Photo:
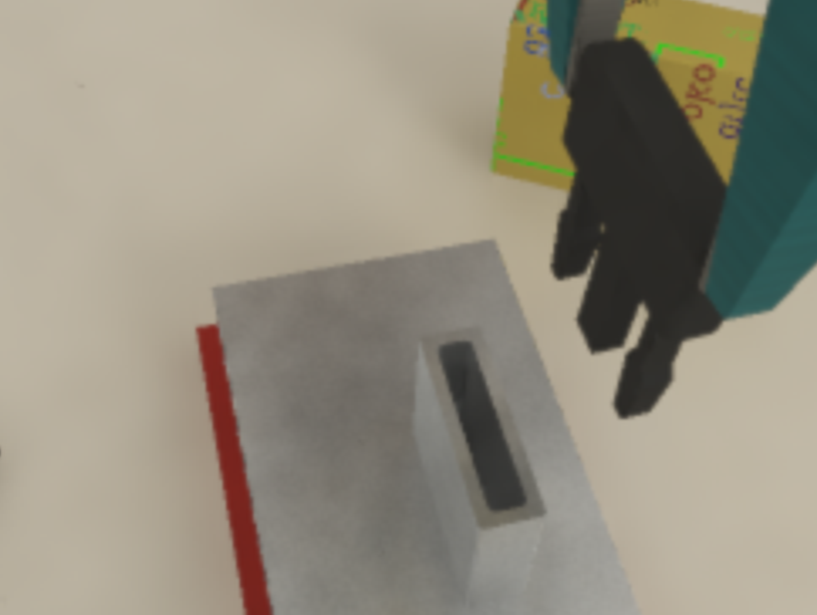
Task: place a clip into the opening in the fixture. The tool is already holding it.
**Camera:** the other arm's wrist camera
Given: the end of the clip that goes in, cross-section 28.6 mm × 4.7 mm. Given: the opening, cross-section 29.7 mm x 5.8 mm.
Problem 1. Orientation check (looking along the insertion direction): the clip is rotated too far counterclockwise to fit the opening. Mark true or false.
True
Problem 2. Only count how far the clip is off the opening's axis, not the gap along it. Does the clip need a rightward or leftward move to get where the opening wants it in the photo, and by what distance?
Leftward, 13.8 mm
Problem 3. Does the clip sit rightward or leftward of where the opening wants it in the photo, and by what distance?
Rightward, 13.8 mm
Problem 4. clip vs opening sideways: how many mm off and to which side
13.8 mm, right
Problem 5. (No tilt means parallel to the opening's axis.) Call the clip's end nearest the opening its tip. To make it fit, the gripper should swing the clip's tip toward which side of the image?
Right
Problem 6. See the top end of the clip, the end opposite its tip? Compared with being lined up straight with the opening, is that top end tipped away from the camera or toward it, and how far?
Toward the camera, 3 degrees.
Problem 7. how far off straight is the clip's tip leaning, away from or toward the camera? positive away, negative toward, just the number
+3°
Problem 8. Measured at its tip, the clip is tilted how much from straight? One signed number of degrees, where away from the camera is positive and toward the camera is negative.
+3°
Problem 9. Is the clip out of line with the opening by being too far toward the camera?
No
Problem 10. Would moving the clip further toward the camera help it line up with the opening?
Yes
